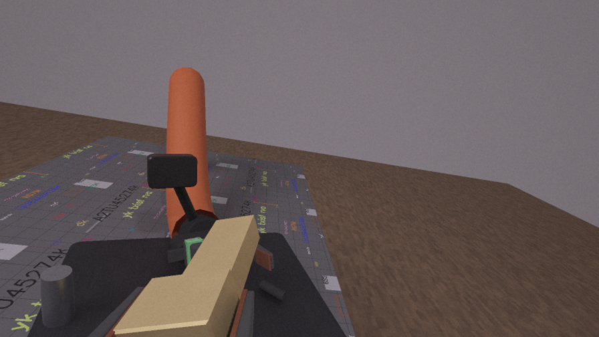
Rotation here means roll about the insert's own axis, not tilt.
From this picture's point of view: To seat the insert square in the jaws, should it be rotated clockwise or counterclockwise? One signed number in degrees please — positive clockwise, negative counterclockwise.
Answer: 13
